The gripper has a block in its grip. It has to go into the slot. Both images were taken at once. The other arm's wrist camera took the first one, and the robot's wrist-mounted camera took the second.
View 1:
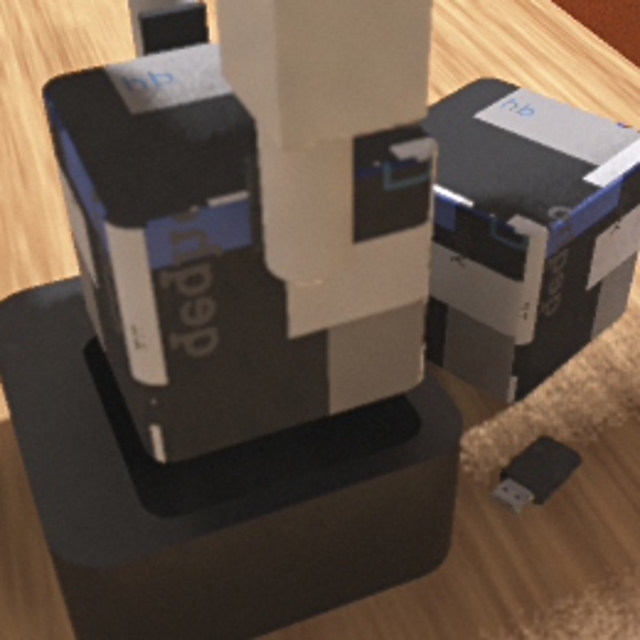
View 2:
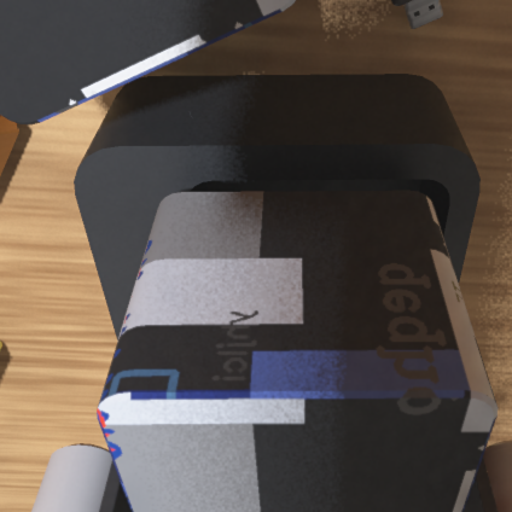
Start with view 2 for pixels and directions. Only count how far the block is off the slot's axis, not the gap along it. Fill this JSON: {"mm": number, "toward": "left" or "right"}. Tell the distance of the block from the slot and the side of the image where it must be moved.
{"mm": 5.1, "toward": "right"}

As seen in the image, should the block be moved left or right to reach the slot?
Right

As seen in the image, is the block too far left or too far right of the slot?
Too far left

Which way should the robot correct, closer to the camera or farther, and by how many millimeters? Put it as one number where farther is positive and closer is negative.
+3.2 mm

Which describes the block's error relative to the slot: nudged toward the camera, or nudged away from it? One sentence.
It's nudged toward the camera.

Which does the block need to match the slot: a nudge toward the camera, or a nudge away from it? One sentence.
It needs a nudge away from the camera.
